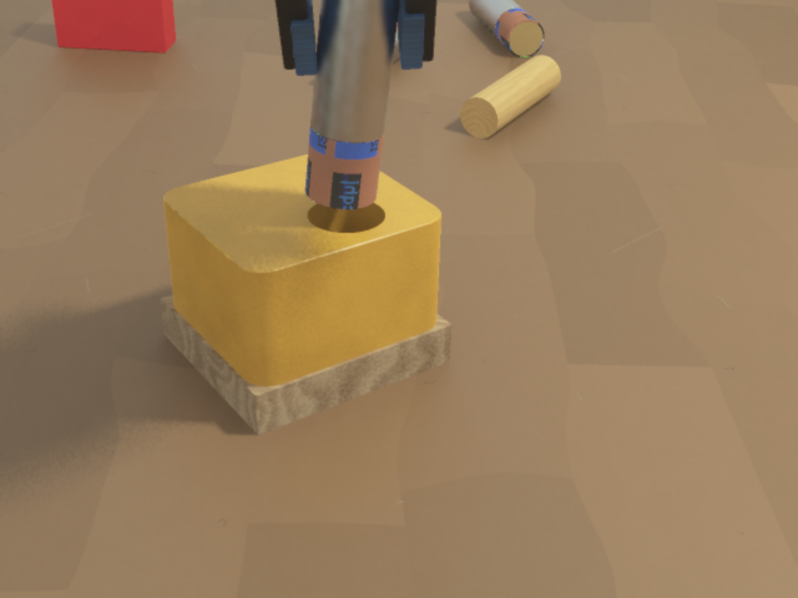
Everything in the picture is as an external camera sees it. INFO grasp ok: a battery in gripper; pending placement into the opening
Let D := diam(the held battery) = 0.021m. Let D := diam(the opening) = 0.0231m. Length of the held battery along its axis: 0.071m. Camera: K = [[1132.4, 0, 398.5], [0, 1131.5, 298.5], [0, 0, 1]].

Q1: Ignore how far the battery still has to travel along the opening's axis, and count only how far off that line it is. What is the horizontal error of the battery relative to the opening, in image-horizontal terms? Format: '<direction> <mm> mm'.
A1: left 2 mm
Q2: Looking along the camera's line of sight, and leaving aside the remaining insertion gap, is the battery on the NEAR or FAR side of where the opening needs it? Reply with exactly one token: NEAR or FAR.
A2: FAR
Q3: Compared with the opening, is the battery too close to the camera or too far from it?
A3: Too far
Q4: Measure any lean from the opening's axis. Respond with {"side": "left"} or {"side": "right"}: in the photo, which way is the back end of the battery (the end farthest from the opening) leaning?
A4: {"side": "right"}
